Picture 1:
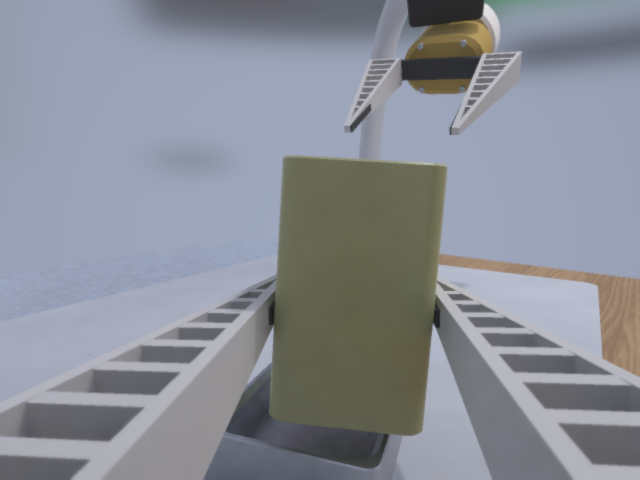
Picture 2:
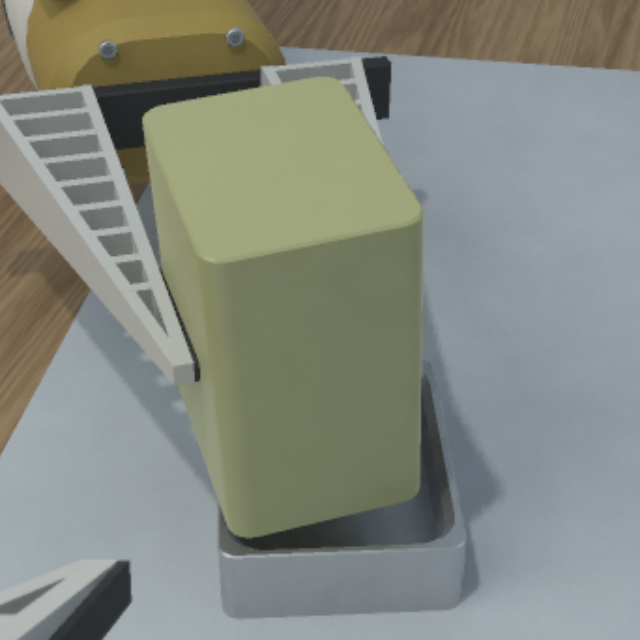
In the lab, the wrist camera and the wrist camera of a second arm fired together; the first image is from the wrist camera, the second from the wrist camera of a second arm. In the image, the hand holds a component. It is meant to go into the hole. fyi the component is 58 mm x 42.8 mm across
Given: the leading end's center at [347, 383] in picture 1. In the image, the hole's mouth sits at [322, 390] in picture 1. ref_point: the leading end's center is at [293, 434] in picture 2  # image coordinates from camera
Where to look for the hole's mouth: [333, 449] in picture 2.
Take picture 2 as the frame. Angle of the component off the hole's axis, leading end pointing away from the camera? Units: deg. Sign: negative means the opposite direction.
3

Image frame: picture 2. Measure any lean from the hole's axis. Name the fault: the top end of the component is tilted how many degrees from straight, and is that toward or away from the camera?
3 degrees toward the camera

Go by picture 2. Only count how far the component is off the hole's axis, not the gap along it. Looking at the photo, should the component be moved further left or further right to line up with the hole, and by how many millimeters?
Further right, 9.0 mm

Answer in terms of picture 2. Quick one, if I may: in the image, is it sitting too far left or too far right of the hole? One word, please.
left

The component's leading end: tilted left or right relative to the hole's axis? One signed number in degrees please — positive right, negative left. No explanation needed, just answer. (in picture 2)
2

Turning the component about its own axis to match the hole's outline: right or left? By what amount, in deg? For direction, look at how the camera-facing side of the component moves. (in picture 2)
13 degrees left

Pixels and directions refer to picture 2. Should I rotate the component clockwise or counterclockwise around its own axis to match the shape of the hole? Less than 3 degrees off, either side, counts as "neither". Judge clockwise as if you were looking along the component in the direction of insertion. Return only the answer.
clockwise
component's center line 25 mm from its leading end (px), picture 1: [352, 310]
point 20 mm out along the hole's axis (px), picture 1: [323, 334]
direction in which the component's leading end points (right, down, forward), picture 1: [-0.06, 0.99, 0.11]
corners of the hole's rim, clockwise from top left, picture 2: [233, 374], [418, 367], [449, 536], [235, 544]
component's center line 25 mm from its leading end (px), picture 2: [288, 347]
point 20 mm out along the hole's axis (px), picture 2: [333, 379]
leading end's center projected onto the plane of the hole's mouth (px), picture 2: [294, 449]
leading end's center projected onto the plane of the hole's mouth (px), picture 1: [347, 395]
